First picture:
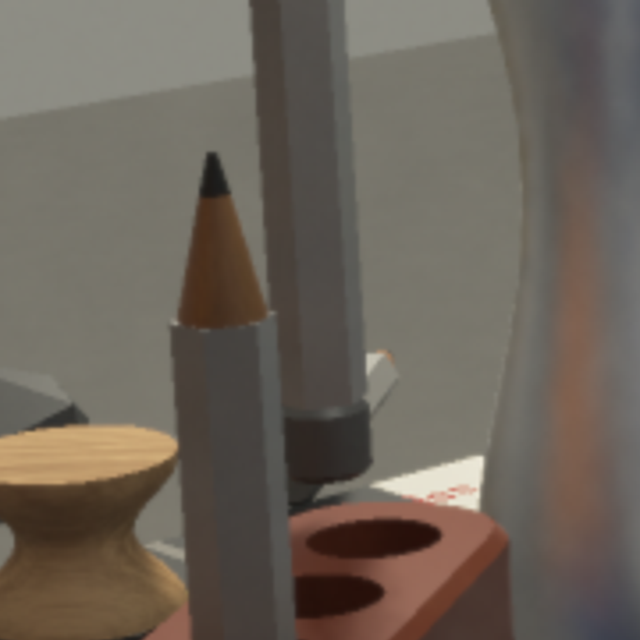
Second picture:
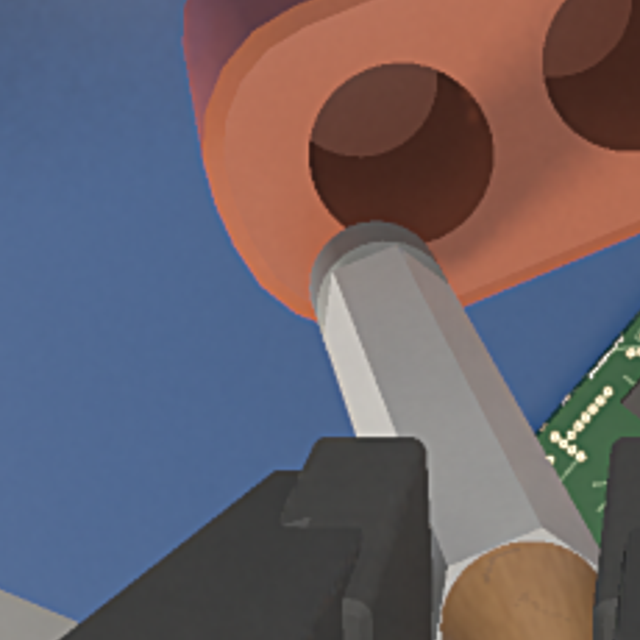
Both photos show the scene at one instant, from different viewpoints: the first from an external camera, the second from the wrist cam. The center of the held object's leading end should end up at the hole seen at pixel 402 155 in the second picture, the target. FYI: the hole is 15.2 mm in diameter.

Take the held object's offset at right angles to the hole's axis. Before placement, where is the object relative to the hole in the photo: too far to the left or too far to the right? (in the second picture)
It's too far to the left.
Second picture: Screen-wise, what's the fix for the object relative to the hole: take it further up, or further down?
Take it further up on the screen.
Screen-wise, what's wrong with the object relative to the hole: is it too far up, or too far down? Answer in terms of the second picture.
It's too far down on the screen.
